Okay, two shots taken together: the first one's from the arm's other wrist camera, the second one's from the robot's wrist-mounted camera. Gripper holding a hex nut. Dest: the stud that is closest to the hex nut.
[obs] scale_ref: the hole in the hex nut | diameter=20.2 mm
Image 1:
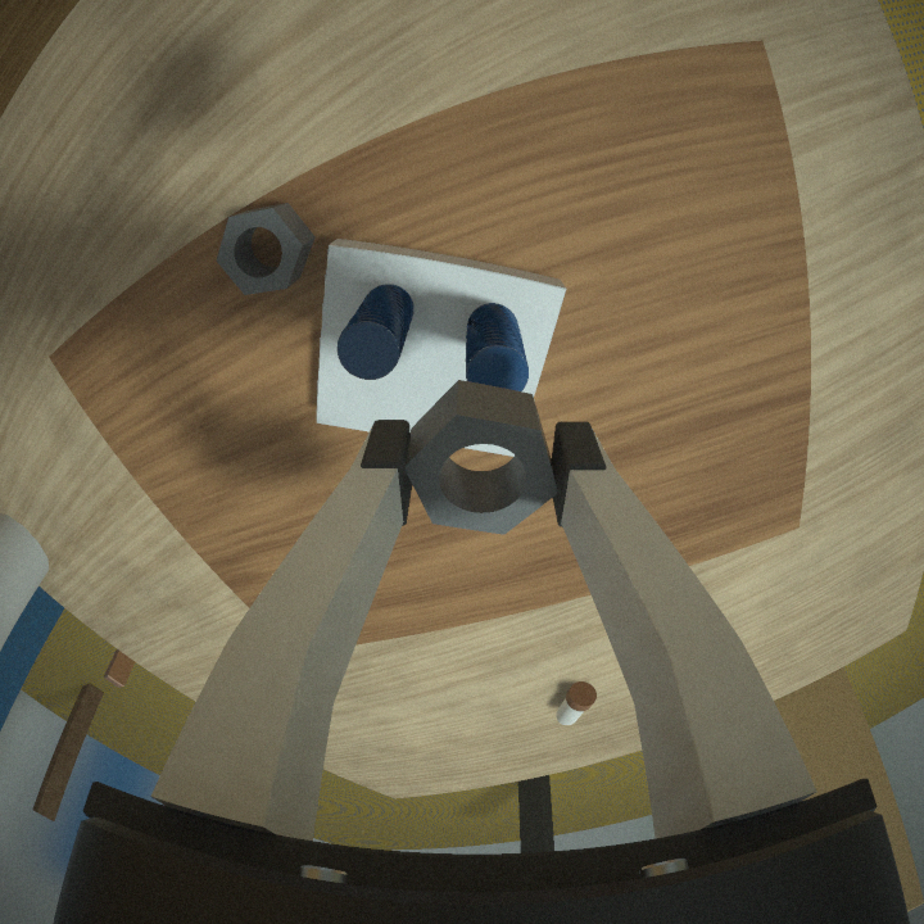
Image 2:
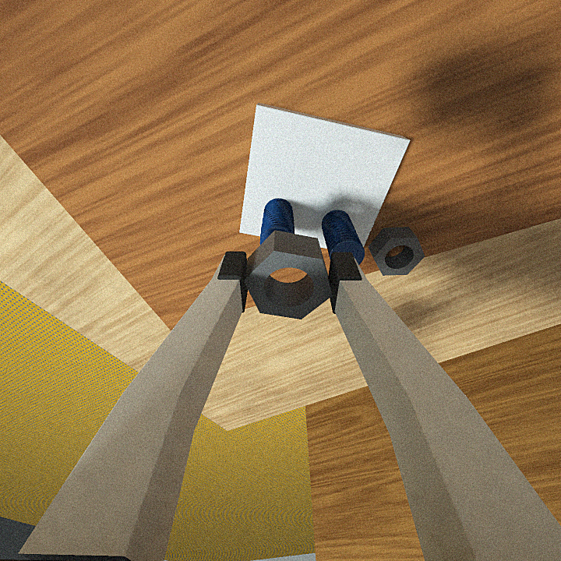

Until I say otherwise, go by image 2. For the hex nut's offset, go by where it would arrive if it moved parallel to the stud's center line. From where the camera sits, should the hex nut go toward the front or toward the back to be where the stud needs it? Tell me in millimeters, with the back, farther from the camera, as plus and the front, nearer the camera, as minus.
+5.0 mm
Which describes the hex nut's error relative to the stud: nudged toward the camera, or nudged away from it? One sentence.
It's nudged toward the camera.
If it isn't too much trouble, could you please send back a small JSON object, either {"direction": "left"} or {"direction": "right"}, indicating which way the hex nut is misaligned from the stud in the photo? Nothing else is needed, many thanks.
{"direction": "right"}
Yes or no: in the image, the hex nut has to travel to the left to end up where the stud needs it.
Yes
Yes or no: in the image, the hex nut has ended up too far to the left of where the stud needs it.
No
